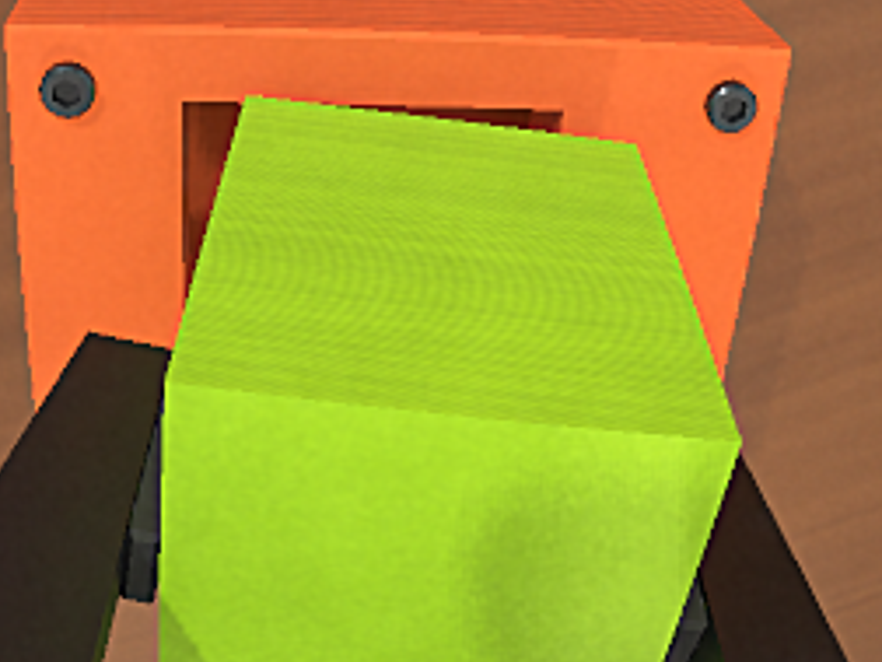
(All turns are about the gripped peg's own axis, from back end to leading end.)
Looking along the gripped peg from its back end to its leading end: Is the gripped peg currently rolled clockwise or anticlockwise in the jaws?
anticlockwise

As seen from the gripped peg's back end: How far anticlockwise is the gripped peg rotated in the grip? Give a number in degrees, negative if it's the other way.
+5

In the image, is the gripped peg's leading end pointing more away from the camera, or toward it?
away
